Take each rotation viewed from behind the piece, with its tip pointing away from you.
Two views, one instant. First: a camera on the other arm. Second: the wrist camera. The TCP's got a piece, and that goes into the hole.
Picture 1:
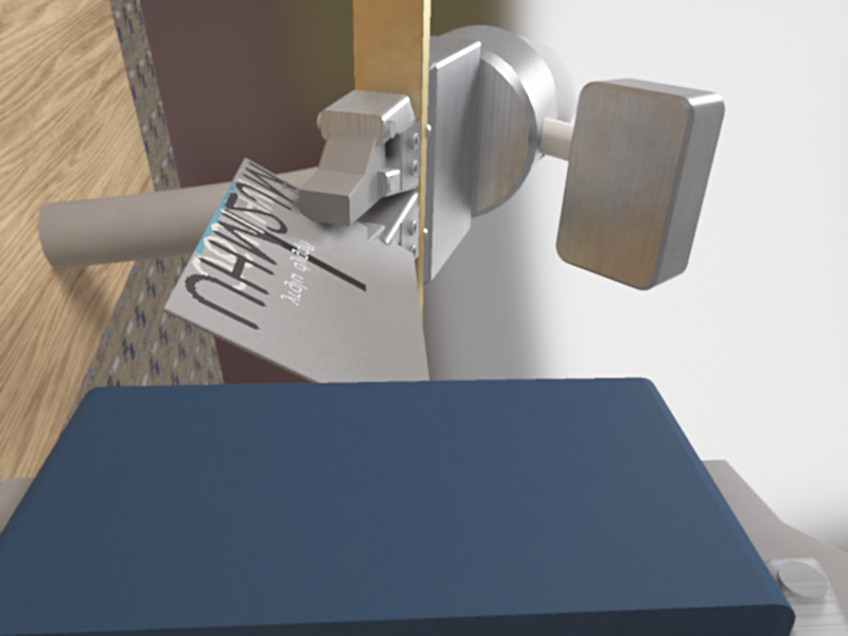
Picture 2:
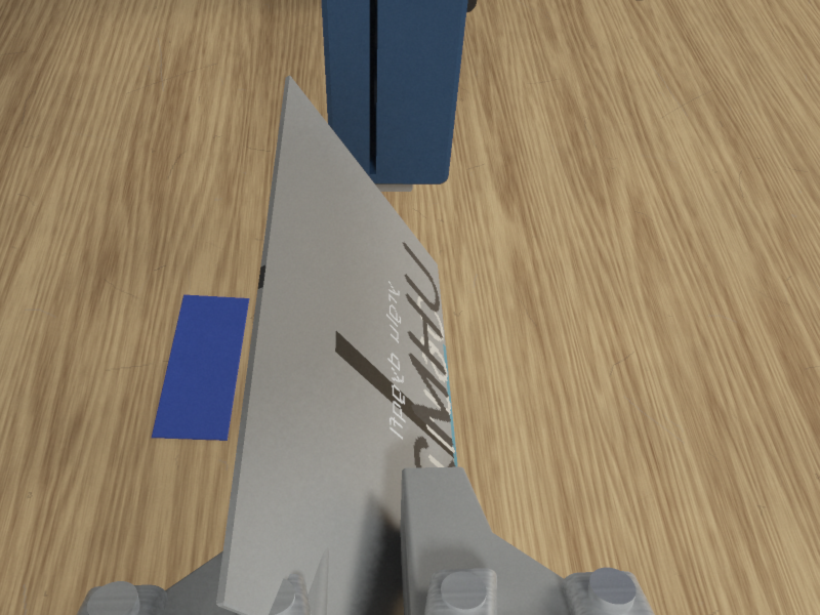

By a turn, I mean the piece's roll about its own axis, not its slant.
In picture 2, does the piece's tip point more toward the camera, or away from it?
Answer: Away

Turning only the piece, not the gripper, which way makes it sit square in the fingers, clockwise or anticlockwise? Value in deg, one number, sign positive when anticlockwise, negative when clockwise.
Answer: -32

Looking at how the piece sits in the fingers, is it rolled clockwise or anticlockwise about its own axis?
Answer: Anticlockwise
